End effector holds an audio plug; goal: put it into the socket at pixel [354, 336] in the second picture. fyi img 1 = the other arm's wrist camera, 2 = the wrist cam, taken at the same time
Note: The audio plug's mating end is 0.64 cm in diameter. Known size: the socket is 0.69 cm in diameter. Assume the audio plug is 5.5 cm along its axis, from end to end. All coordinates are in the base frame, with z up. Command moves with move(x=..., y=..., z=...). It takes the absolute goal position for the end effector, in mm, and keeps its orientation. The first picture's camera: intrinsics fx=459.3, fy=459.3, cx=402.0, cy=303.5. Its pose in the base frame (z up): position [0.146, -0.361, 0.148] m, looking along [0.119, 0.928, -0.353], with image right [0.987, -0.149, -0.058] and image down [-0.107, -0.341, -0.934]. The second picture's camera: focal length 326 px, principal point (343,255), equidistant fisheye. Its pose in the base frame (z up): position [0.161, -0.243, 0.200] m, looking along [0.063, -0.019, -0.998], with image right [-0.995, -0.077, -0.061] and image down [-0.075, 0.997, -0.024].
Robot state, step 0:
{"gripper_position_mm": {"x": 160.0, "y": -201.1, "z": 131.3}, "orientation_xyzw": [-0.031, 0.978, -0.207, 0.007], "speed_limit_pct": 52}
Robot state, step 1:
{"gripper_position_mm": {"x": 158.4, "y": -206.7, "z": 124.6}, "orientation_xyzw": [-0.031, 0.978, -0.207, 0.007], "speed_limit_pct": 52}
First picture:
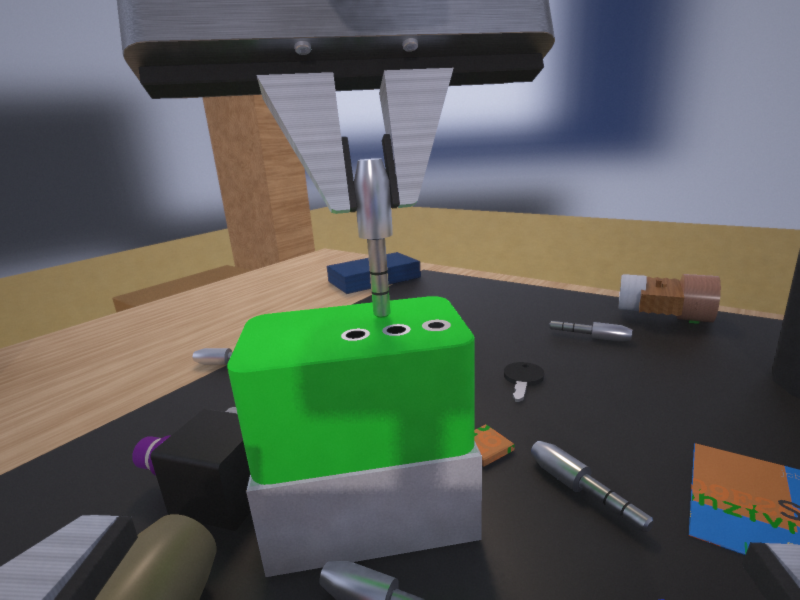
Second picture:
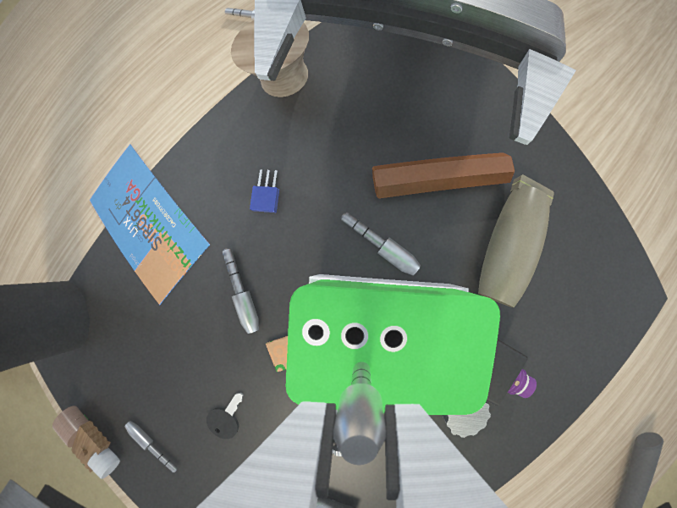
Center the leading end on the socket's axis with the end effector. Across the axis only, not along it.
move(x=162.0, y=-218.9, z=124.6)

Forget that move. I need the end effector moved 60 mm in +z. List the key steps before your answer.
Now at {"x": 158.4, "y": -206.7, "z": 124.6}
Move by {"x": 0.0, "y": 0.0, "z": 60.0}
x: 158.4 + 0.0 = 158.4
y: -206.7 + 0.0 = -206.7
z: 124.6 + 60.0 = 184.6
=> move(x=158.4, y=-206.7, z=184.6)

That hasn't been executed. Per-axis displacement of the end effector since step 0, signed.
{"x": -1.6, "y": -5.6, "z": -6.7}

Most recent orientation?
[-0.031, 0.978, -0.207, 0.007]

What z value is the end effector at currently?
124.6
